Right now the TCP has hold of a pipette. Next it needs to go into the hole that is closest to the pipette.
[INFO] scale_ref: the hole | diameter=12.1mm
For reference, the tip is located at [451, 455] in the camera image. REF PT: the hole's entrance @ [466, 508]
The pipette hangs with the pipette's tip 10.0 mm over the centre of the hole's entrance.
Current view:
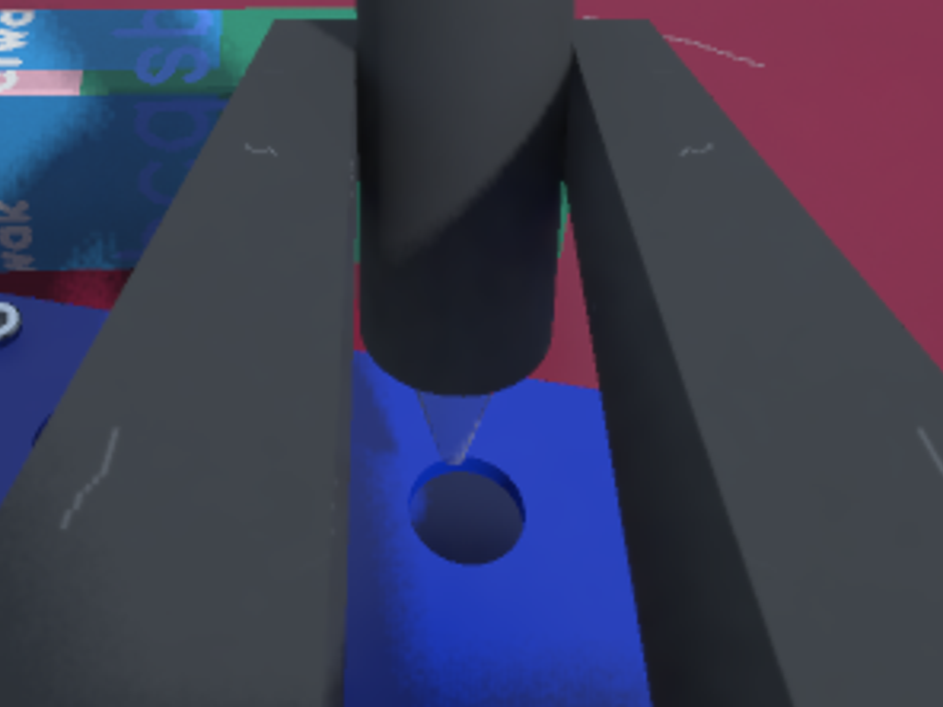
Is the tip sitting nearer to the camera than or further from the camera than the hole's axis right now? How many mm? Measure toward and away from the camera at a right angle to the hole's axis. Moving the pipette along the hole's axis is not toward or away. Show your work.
Tip at [451, 455], hole at [466, 508]
Gap along the axis ≈ 10.0 mm
Pushed straight in, it lands at [444, 518]
Its miss has a component of 13.2 px nearer to the camera
Scale that way ≈ 8.95 px/mm
Offset = 13.2 / 8.95 = 1.5 mm
So: 1.5 mm nearer
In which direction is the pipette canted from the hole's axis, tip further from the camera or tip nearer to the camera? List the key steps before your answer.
If it were straight, the pipette would be seen about 36° from end-on
It's seen about 42° from end-on
Its tail end leans 42 - 36 = 6° further from the camera, so its tip points nearer to the camera
So: Nearer
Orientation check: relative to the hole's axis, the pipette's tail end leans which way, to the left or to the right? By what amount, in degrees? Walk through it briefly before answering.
Tip at [451, 455]
30 mm back along its center line: [459, 208]
If it were straight, that would be at [477, 235]
The difference has a component of 22.4 px to the left
At about 11.47 px/mm, that's 22.4 / 11.47 = 2.0 mm
Its tail end leans asin(2.0 / 30) = 4° that way, so its tip points to the right
So: 4° left
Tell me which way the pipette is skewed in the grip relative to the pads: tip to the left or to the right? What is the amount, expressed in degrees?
0°
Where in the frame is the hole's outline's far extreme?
[472, 457]
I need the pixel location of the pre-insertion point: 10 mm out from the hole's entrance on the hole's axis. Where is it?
[474, 446]
